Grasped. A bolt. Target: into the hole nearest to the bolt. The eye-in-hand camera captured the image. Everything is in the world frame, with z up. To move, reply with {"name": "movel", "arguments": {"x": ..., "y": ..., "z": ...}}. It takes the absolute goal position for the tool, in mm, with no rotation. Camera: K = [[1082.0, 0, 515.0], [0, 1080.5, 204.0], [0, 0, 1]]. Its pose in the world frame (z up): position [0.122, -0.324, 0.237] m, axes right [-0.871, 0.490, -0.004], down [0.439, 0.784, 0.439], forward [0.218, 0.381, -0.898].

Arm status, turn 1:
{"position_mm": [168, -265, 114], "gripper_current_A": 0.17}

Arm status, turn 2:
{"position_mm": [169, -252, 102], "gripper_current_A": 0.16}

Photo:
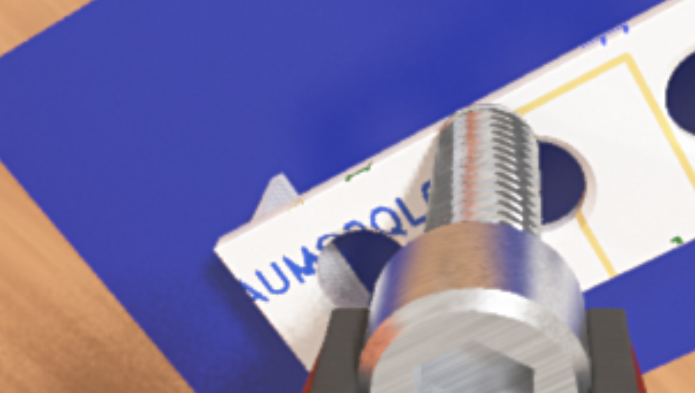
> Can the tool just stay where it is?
{"name": "movel", "arguments": {"x": 169, "y": -252, "z": 102}}

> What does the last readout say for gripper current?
0.16 A
